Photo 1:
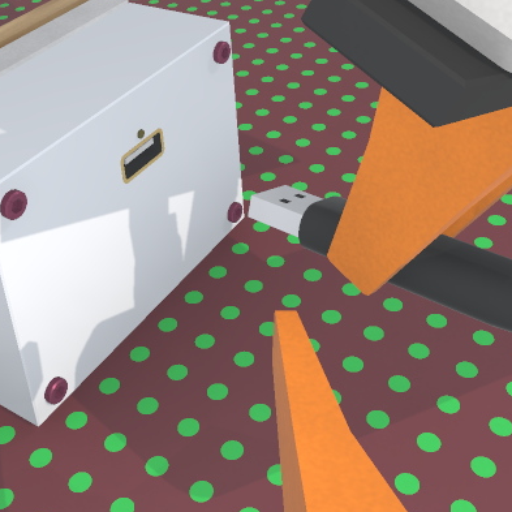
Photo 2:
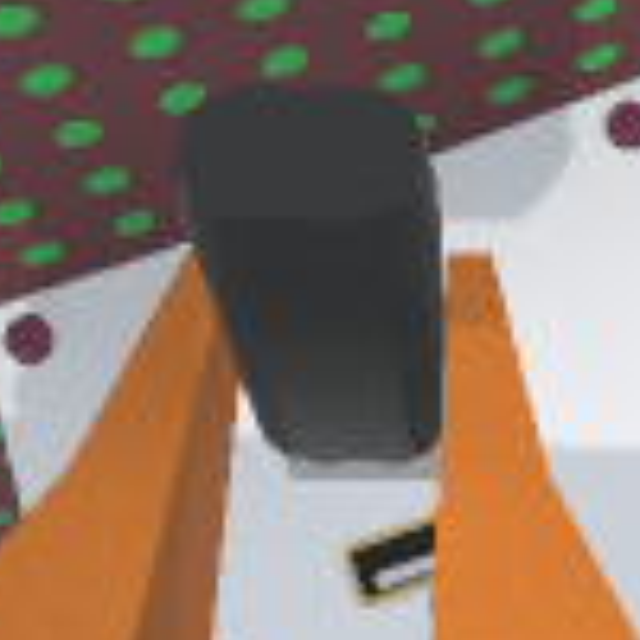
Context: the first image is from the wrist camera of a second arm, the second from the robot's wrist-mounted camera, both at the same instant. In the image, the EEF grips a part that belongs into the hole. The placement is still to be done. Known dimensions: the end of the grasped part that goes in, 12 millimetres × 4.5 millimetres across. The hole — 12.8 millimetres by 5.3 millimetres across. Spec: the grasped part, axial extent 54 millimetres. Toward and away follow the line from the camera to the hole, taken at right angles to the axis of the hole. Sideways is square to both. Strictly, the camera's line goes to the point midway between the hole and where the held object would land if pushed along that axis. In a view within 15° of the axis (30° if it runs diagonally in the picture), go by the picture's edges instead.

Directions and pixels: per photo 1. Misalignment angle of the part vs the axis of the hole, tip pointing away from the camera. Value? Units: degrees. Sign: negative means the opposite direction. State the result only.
4
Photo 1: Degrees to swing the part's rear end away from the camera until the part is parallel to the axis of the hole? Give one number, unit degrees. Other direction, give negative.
4
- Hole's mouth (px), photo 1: (143, 155)
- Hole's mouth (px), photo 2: (419, 554)
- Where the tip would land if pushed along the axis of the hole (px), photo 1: (143, 161)
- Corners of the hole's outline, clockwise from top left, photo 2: (348, 552), (472, 508), (490, 556), (365, 601)
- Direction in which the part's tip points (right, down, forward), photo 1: [-0.76, -0.23, 0.60]
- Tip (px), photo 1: (266, 200)
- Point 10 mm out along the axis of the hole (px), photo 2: (405, 530)
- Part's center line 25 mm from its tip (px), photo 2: (340, 345)
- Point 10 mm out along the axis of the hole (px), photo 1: (180, 167)
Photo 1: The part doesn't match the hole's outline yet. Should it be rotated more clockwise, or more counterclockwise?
It should be rotated more counterclockwise.
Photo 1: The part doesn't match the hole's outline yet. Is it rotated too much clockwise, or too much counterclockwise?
It's rotated too much clockwise.
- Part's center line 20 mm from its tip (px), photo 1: (355, 235)
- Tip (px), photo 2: (364, 455)
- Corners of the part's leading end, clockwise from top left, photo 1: (250, 194), (285, 184), (281, 205), (246, 217)
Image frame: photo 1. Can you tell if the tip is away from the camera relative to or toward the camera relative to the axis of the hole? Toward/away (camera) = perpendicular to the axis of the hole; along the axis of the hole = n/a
Away
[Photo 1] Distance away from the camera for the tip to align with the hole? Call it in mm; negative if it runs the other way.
-0.9
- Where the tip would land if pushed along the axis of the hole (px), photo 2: (414, 541)
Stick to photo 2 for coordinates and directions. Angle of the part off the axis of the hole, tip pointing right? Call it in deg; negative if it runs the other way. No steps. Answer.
-5
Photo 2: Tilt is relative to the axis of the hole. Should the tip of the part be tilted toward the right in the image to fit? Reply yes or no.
yes
